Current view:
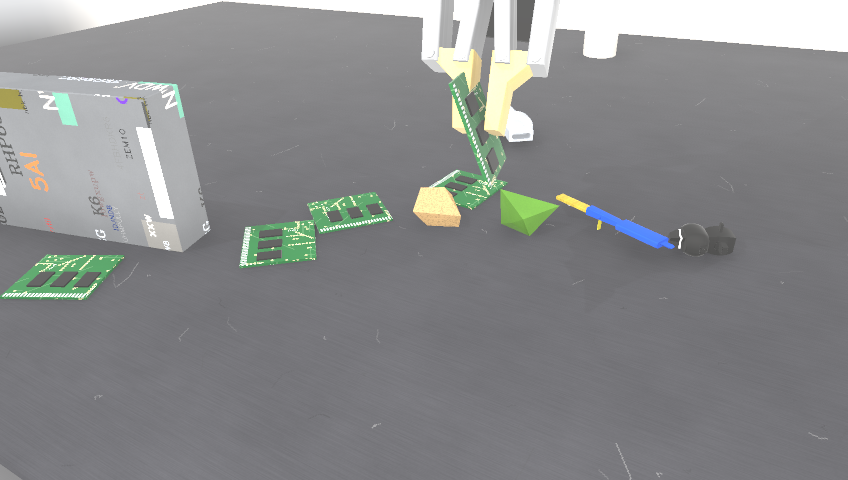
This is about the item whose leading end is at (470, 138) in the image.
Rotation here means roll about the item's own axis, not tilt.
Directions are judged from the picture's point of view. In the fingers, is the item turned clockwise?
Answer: No

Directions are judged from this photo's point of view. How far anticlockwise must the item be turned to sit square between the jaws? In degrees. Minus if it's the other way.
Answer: -22

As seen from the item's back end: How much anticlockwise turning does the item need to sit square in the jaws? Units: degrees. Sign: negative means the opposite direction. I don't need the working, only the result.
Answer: 22
